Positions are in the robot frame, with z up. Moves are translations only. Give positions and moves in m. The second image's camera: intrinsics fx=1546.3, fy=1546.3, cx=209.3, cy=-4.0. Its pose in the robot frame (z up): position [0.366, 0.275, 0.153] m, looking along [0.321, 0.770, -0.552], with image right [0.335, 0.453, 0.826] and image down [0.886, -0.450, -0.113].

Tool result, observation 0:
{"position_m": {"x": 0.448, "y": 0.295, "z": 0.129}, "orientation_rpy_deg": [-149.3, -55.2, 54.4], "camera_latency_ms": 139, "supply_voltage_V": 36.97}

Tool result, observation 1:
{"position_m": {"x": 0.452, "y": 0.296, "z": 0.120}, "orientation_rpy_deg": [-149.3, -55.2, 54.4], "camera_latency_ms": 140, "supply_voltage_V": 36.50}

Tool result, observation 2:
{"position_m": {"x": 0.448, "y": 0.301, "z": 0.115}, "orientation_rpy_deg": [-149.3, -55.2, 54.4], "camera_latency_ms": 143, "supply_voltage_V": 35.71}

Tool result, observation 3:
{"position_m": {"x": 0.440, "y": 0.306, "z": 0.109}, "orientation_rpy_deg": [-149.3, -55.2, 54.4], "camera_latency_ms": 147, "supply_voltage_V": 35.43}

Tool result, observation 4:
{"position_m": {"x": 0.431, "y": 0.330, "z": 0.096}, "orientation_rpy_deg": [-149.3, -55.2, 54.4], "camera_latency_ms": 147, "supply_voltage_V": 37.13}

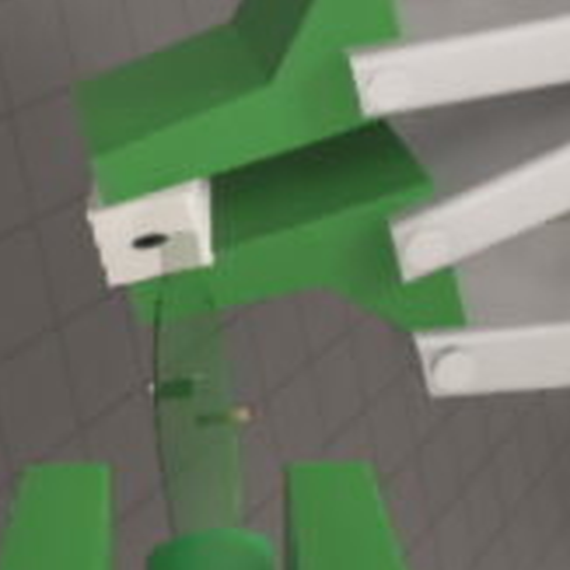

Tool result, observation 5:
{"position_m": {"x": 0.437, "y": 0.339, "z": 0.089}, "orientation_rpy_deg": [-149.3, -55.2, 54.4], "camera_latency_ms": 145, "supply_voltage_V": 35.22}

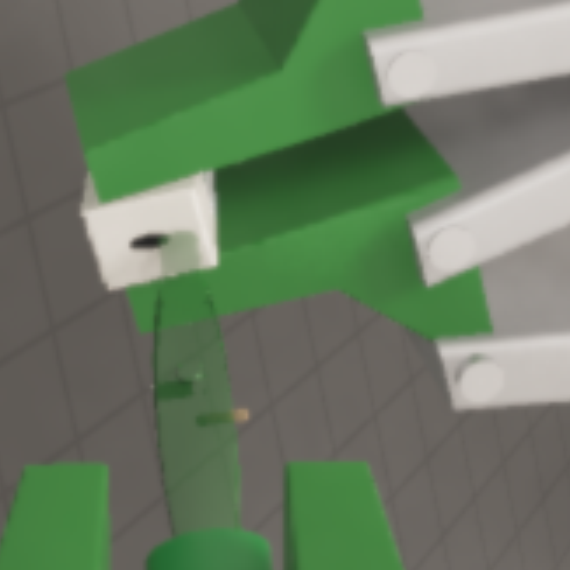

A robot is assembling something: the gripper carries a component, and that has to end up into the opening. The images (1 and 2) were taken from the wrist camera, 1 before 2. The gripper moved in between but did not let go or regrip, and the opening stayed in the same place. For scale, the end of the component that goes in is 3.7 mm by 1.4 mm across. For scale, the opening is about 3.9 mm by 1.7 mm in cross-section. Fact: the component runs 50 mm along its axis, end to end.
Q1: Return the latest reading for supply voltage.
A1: 35.22 V
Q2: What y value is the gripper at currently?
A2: 0.339 m
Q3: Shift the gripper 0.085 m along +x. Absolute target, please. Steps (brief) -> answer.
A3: Now at {"x": 0.437, "y": 0.339, "z": 0.089}
Move by {"x": 0.085, "y": 0.000, "z": 0.000}
x: 0.437 + 0.085 = 0.522
y: 0.339 + 0.000 = 0.339
z: 0.089 + 0.000 = 0.089
Final answer: {"x": 0.522, "y": 0.339, "z": 0.089}
